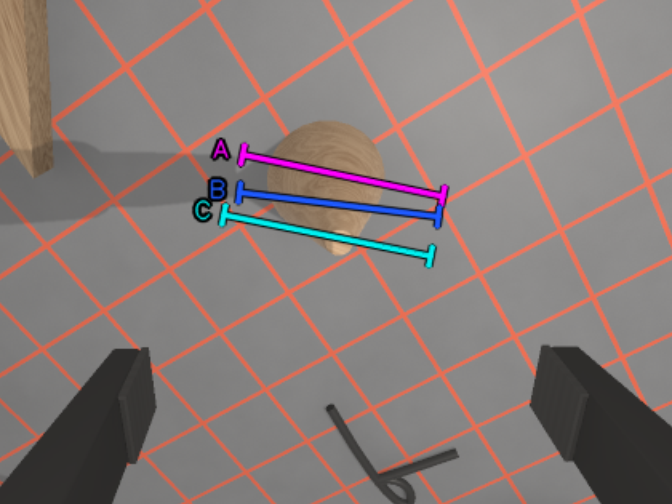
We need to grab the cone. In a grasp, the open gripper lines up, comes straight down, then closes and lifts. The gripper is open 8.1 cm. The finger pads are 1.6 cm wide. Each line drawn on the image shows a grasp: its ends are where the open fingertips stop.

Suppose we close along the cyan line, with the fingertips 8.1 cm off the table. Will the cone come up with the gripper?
Yes
